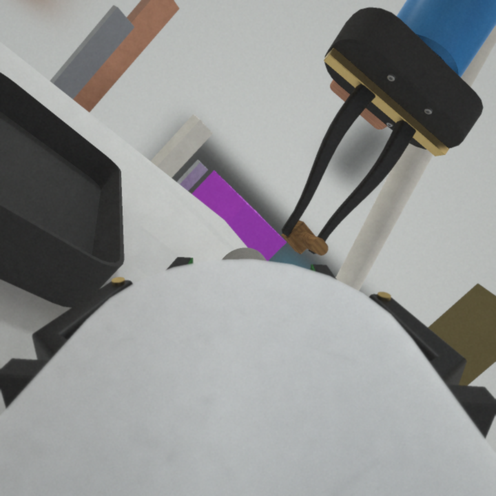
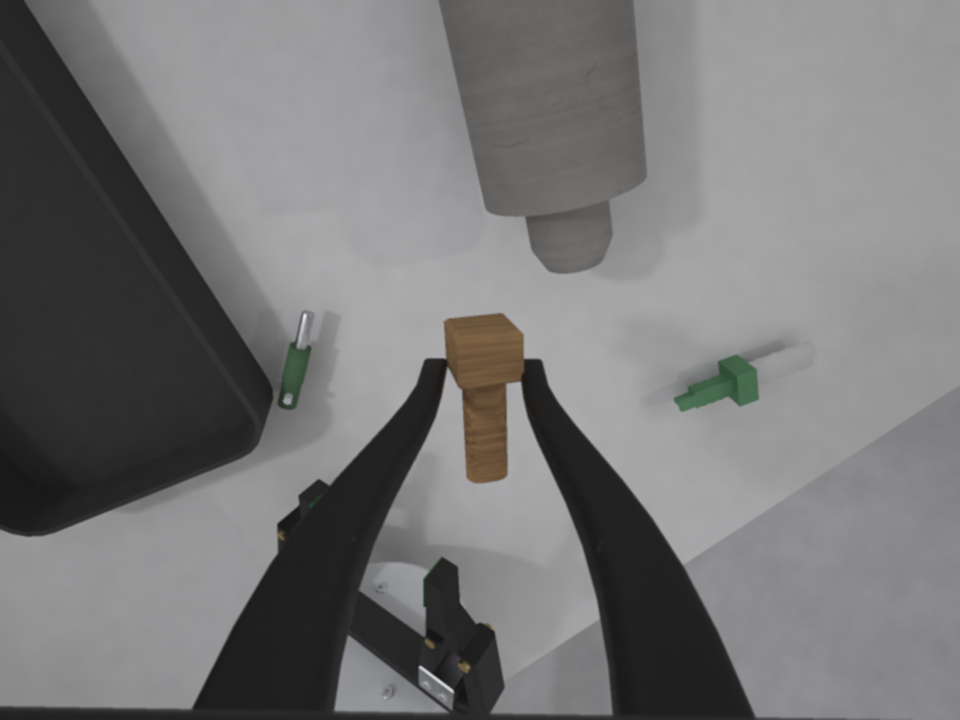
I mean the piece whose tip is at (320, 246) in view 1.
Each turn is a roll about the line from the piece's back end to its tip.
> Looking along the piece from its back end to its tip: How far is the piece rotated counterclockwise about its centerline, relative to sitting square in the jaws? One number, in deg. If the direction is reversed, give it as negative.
15
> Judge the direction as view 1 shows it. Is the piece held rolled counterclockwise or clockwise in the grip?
clockwise
